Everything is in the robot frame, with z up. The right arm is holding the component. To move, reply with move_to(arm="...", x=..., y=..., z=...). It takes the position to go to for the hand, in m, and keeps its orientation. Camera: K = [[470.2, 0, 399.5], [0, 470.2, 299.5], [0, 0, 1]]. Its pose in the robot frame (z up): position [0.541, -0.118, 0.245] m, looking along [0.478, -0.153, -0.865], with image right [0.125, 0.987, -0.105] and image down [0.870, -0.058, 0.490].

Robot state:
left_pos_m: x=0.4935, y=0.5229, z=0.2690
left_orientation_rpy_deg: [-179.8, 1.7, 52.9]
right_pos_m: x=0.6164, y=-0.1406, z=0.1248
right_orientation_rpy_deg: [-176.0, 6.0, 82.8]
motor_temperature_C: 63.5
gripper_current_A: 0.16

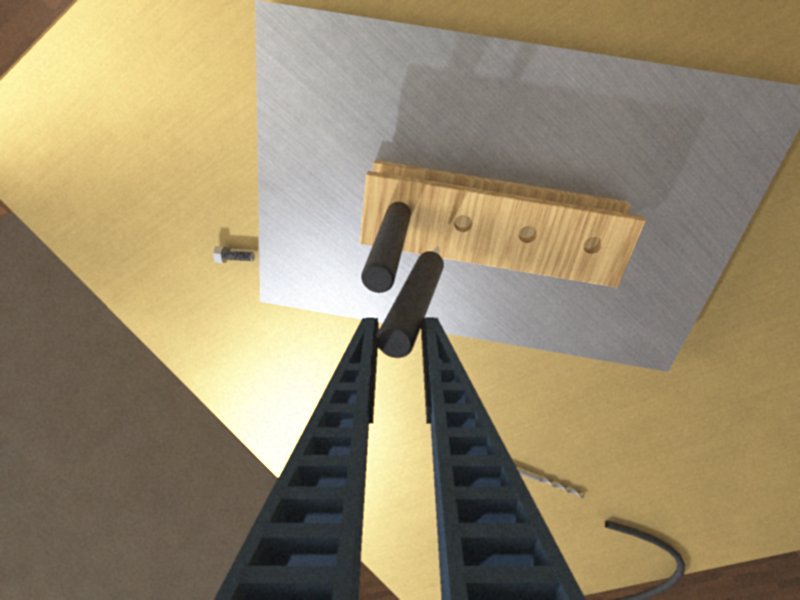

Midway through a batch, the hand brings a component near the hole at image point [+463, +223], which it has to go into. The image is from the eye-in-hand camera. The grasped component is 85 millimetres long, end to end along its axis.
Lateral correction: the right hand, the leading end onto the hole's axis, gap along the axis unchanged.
move_to(arm="right", x=0.6086, y=-0.1290, z=0.1248)
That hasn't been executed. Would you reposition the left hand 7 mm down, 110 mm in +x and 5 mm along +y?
move_to(arm="left", x=0.6035, y=0.5279, z=0.2620)
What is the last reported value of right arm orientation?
[-176.0, 6.0, 82.8]
